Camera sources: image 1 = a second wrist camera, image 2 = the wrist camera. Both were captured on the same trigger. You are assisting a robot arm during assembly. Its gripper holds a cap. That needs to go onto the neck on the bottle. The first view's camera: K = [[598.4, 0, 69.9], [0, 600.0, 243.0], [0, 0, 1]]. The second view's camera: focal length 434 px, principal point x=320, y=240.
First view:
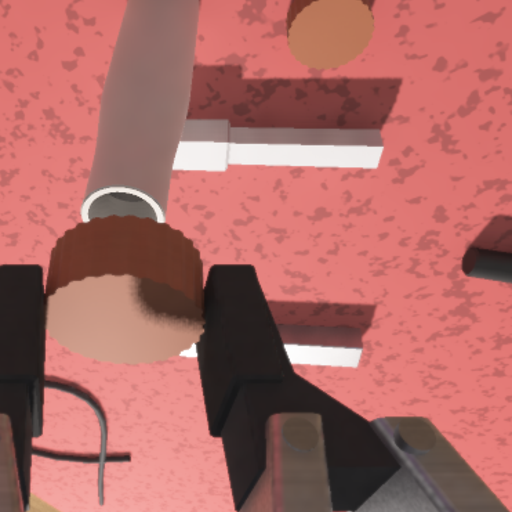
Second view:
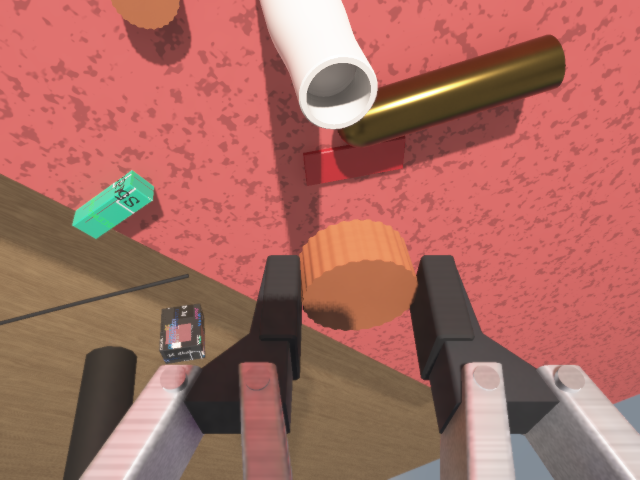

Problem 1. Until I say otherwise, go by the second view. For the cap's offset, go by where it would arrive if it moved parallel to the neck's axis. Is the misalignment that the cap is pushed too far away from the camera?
Yes
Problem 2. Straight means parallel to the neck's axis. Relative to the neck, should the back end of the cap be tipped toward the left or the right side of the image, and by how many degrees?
Toward the right side, 4 degrees
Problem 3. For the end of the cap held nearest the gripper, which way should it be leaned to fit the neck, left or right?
right
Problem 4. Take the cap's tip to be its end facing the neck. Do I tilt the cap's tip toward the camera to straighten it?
Yes.
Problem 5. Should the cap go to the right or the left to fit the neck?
It should go to the right.
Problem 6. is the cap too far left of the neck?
yes
